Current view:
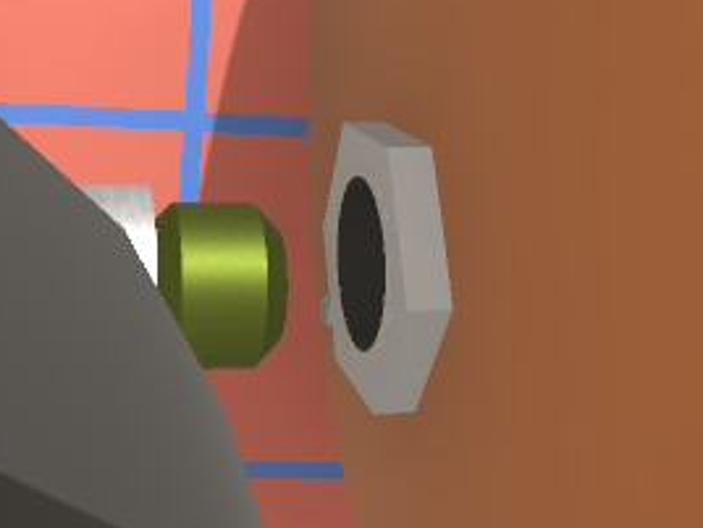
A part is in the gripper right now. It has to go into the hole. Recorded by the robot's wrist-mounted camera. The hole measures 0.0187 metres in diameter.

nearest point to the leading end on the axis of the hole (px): [282, 267]
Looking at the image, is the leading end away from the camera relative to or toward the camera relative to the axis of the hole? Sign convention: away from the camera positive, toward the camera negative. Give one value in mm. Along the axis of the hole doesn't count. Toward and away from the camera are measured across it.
4
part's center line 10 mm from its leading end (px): [183, 285]
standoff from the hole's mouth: 9 mm
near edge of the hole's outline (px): [385, 261]
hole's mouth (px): [359, 263]
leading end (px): [275, 285]
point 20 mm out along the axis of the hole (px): [173, 271]
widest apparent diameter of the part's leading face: 116 px
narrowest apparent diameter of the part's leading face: 24 px
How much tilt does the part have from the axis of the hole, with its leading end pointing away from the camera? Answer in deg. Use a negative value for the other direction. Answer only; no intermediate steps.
0.6
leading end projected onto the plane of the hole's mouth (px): [350, 282]
